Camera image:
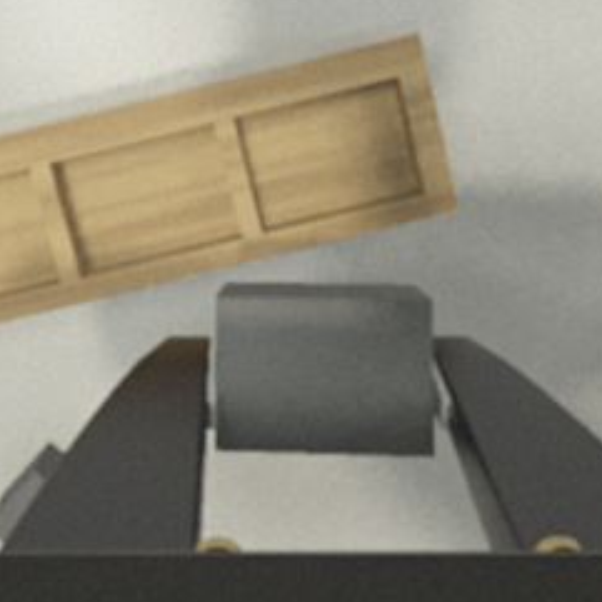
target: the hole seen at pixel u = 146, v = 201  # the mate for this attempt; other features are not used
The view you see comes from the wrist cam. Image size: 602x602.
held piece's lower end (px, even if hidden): (318, 349)
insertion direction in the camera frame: [-0.01, -0.09, 1.00]
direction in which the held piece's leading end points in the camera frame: [0.07, 0.07, 1.00]
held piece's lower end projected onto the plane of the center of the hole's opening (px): (307, 314)
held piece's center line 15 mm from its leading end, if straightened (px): (328, 380)
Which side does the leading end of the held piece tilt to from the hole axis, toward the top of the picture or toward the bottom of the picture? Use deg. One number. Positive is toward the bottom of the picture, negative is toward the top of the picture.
+9
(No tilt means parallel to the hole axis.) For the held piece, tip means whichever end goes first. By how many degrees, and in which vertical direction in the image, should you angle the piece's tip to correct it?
9° up
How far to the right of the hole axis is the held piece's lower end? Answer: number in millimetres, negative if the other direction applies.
+36
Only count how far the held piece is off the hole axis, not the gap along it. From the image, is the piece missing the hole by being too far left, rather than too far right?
No
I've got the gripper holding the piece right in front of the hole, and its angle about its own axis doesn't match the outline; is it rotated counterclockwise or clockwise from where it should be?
It's rotated 14° clockwise from where it should be.
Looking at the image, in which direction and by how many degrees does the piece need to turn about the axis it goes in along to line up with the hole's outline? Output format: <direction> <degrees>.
counterclockwise 14
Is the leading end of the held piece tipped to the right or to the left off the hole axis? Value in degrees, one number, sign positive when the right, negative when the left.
+5
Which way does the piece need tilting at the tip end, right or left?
Left
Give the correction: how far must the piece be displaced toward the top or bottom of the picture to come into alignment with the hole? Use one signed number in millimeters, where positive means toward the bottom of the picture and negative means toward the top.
-26 mm
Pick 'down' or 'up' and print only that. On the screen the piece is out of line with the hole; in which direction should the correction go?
up
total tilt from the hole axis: 10 deg
